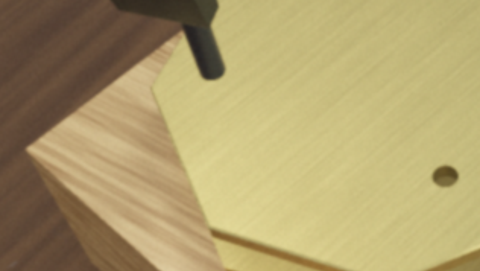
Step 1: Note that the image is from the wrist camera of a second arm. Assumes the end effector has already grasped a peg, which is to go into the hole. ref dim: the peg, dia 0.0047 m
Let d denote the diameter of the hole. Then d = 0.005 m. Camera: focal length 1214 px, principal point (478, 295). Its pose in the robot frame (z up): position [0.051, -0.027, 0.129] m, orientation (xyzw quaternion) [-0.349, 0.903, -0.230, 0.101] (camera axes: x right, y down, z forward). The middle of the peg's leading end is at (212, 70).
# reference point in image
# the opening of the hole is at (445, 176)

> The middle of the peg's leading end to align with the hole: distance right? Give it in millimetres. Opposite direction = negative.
36.9
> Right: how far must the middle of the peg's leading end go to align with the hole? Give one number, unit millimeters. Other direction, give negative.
36.9
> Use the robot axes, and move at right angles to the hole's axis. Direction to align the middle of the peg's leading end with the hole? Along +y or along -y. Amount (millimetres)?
20.5 mm -y
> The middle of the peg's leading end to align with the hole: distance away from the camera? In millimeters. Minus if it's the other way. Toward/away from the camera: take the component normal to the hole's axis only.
-17.4
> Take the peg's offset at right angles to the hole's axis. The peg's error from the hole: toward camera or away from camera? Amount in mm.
Away from camera, 17.4 mm.
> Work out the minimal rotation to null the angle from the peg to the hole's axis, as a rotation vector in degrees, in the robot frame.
[2, 1, 0]
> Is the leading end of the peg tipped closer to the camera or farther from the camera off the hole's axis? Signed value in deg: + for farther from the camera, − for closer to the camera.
2.2
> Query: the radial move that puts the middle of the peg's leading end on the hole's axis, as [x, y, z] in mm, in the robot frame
[-35.3, -20.5, 0.0]
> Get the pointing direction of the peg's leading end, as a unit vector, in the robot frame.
[0.02, -0.04, -1.00]
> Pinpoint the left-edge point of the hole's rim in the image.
(432, 179)
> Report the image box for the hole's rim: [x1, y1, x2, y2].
[432, 165, 458, 187]
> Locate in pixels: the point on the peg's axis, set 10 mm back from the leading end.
(198, 33)
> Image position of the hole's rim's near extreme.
(448, 187)
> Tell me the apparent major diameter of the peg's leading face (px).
27
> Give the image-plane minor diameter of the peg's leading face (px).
21
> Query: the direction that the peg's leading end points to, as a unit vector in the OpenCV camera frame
[0.03, 0.45, 0.89]
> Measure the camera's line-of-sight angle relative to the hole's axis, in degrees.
34.8
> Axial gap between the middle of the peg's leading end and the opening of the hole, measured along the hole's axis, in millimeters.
20.6 mm
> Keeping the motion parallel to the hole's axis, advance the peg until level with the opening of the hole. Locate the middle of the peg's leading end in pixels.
(235, 140)
